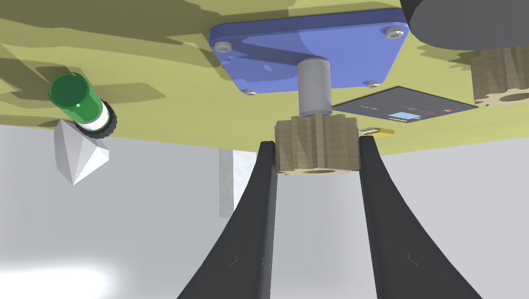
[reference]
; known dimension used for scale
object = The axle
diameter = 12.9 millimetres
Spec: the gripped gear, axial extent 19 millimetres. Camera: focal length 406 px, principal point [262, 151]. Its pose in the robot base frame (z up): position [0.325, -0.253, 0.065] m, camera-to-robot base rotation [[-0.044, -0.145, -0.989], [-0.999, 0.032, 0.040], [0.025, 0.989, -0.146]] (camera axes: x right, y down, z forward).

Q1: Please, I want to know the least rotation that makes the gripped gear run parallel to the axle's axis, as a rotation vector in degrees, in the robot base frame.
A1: [0, 0, 0]
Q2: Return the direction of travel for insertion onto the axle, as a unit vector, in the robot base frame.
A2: [0.00, 0.00, -1.00]
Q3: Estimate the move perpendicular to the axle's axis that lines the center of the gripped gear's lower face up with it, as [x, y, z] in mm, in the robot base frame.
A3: [0.1, -0.1, 0.0]
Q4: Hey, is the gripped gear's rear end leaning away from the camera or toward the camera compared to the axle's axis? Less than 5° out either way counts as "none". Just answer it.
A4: none
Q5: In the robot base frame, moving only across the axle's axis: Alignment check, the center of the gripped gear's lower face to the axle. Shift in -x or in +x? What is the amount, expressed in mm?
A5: +x, 0.1 mm
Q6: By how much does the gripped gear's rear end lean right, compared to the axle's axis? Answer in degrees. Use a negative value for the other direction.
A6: 0
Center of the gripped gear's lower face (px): [315, 123]
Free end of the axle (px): [315, 117]
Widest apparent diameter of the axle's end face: 26 px
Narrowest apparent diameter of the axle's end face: 6 px
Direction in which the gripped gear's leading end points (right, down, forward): [-0.03, -0.99, 0.15]
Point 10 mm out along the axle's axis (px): [317, 142]
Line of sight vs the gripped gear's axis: 78°
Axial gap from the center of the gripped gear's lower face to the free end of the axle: 2.5 mm
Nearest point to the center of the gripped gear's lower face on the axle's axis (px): [316, 123]
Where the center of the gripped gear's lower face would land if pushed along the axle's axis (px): [315, 117]
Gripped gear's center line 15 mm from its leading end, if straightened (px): [317, 161]
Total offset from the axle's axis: 0.2 mm
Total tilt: 0°
